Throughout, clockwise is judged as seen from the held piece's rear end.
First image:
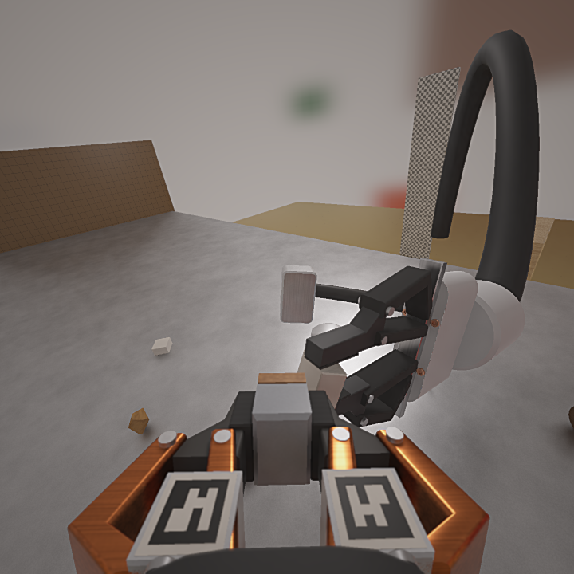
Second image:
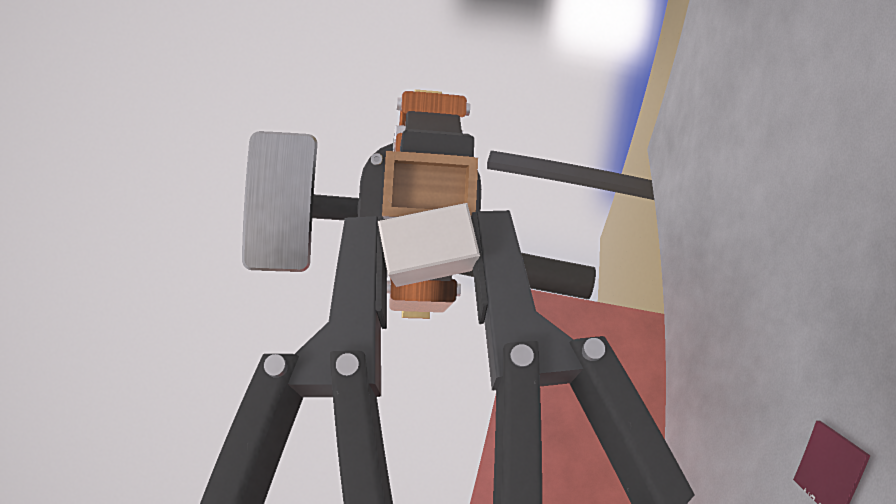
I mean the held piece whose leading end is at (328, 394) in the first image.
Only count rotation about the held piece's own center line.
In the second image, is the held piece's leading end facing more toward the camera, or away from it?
Away

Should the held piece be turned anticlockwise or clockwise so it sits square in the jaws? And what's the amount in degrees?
9° clockwise

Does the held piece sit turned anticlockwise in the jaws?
Yes
